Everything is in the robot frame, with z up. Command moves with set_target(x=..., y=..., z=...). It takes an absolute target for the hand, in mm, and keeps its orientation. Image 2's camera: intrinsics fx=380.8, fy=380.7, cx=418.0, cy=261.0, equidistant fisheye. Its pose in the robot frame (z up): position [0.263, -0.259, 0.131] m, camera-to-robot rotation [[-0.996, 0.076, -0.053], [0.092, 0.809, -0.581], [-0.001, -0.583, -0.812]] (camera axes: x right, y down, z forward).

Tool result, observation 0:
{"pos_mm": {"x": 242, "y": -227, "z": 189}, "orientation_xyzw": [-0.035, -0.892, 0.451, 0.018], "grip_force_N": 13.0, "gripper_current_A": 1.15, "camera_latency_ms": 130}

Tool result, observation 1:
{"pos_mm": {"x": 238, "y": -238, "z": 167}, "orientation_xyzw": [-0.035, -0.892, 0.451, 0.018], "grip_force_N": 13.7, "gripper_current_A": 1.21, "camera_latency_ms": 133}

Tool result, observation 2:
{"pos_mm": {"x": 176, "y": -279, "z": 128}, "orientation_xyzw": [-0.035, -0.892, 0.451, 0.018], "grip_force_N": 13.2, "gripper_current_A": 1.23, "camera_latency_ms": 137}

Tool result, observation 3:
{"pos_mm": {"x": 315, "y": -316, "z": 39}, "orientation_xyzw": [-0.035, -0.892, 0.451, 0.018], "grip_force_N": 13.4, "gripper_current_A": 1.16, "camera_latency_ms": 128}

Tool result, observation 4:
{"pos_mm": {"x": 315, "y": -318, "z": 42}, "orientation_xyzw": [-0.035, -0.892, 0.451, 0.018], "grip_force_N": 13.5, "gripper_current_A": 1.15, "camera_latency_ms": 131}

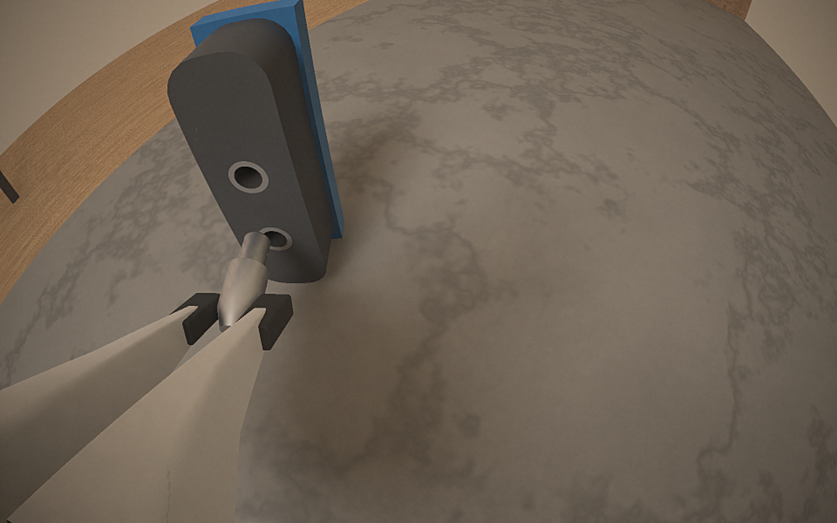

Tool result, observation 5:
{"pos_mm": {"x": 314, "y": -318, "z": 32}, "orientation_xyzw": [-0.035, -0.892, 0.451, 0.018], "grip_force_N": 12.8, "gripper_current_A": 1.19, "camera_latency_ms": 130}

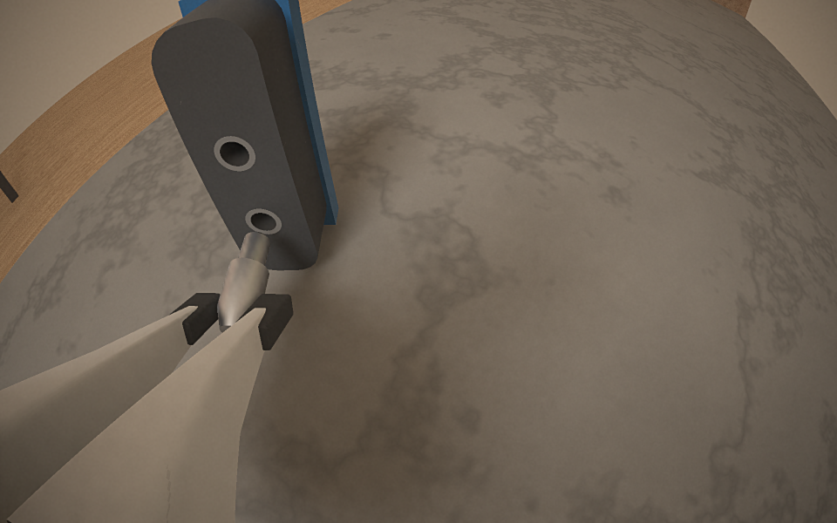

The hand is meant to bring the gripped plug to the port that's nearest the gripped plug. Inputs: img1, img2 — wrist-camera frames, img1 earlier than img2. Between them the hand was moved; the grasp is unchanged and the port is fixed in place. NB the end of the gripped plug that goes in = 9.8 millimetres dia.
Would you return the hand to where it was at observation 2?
set_target(x=176, y=-279, z=128)
